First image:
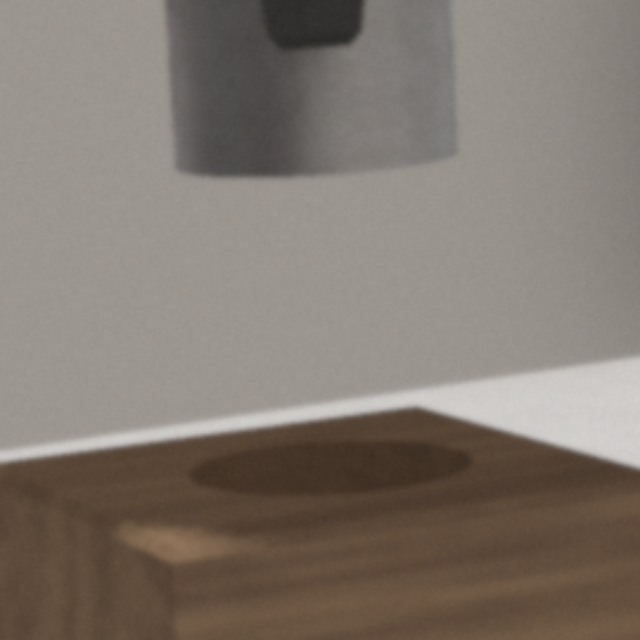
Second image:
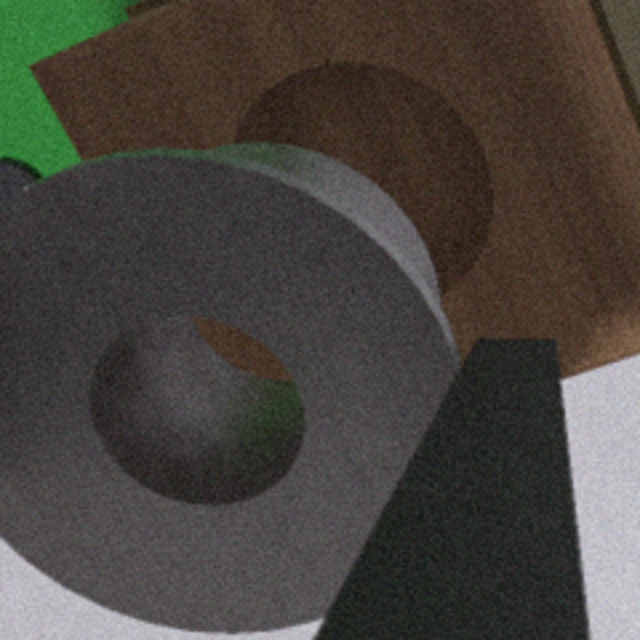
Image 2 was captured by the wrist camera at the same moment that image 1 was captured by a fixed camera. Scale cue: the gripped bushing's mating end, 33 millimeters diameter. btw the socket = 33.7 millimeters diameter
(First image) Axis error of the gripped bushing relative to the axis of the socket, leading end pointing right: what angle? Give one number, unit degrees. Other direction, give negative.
-0.2

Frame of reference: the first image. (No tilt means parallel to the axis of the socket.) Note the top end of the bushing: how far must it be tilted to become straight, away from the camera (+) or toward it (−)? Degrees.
1.6°

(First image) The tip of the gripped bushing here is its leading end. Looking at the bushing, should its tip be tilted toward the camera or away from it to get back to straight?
toward
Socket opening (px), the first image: [329, 466]
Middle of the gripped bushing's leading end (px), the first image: [315, 159]
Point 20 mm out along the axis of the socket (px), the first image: [320, 300]
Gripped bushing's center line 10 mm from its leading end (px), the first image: [311, 74]
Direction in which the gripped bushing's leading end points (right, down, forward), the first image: [0.07, 0.98, 0.19]
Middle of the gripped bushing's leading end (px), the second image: [276, 301]
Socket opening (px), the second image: [361, 194]
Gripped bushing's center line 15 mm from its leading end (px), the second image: [232, 364]
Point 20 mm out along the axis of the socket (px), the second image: [319, 248]
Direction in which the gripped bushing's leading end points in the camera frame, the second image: [-0.01, -0.39, 0.92]
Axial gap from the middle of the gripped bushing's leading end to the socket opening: 37 mm
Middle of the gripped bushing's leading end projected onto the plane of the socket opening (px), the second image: [360, 191]
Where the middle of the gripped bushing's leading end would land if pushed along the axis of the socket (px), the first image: [332, 466]
